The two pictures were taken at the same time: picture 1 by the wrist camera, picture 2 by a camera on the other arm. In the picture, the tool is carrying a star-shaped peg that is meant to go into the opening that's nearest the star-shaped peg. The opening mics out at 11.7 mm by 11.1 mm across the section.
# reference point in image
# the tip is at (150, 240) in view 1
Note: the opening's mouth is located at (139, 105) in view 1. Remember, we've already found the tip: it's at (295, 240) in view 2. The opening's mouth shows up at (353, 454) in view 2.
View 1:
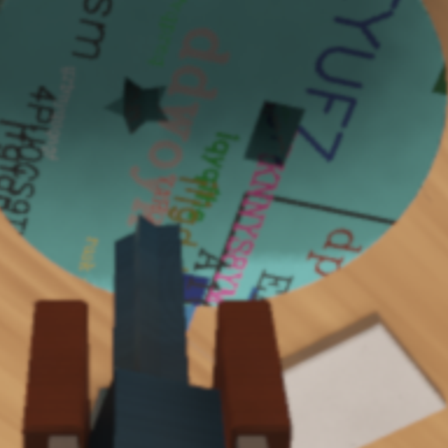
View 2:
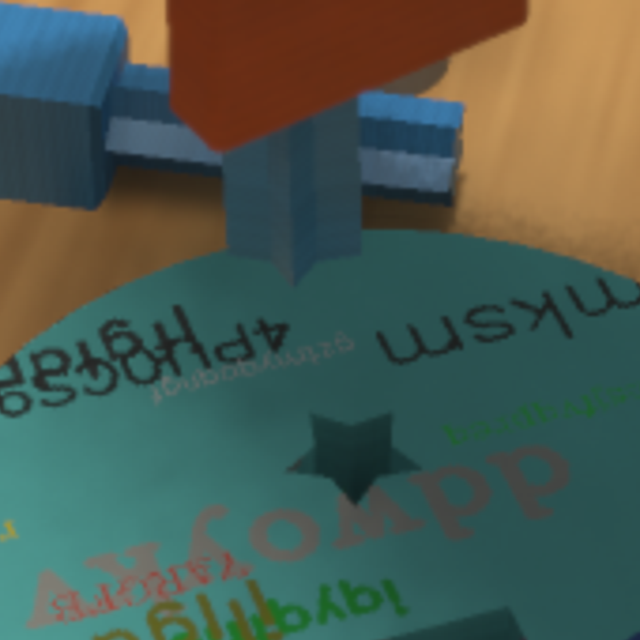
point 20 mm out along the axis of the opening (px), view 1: (140, 171)
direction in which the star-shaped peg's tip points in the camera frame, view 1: [0.01, -0.56, 0.83]
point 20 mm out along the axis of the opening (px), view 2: (353, 281)
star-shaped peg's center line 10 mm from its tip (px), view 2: (291, 143)
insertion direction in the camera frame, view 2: [0.03, 0.73, 0.68]
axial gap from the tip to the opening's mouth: 29 mm
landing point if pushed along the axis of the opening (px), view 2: (297, 496)
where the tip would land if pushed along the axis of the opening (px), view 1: (147, 138)
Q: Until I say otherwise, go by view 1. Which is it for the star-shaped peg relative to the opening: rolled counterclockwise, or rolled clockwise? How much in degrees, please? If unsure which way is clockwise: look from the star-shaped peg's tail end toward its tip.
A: clockwise, 2°
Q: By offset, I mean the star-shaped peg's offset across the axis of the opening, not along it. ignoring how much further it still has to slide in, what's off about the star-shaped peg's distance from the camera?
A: it's too far
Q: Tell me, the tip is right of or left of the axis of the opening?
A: right
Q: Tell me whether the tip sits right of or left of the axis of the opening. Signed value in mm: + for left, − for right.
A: -1
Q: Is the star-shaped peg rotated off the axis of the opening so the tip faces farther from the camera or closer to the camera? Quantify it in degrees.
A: closer, 1°
